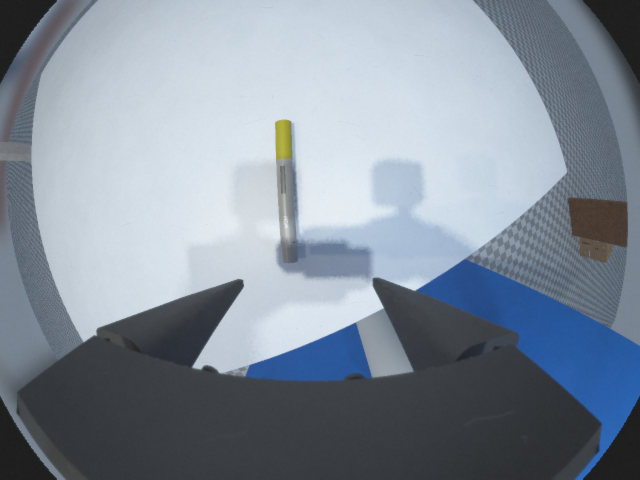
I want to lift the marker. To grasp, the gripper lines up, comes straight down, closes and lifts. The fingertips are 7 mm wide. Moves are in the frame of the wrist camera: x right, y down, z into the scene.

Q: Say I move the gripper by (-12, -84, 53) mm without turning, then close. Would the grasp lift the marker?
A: Yes

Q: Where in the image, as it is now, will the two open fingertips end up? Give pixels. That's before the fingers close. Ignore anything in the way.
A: (250, 186) and (346, 183)

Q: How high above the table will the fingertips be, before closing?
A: 8 mm

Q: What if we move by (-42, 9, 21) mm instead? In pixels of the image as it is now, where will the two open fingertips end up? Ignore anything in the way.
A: (208, 286) and (314, 288)

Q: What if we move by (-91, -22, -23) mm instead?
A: (134, 252) and (235, 252)

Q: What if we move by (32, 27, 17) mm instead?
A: (290, 313) and (402, 308)

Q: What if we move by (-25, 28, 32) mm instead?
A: (231, 304) and (334, 306)
